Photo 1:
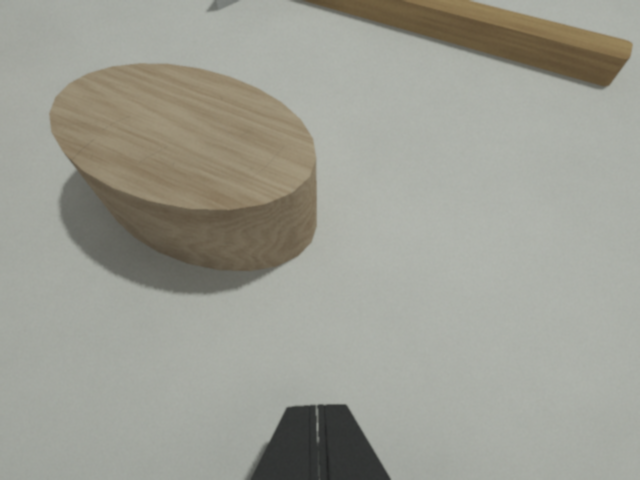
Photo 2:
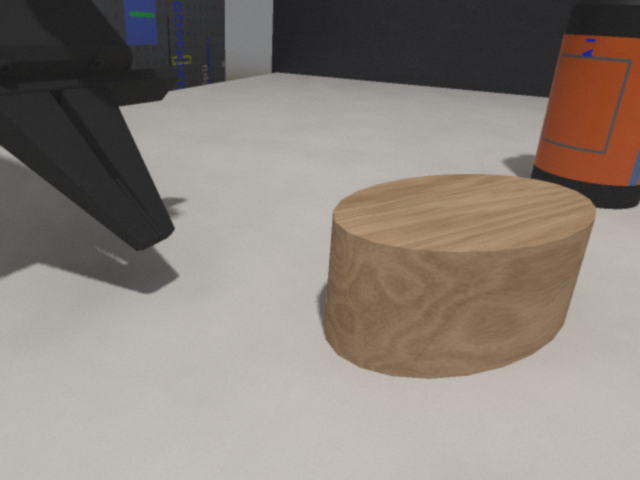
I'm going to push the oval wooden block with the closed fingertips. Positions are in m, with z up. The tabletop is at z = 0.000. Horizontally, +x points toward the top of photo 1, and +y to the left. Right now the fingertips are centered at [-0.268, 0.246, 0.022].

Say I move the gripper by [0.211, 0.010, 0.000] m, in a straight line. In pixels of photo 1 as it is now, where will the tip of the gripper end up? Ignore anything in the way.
[301, 7]

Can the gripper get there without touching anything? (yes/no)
no
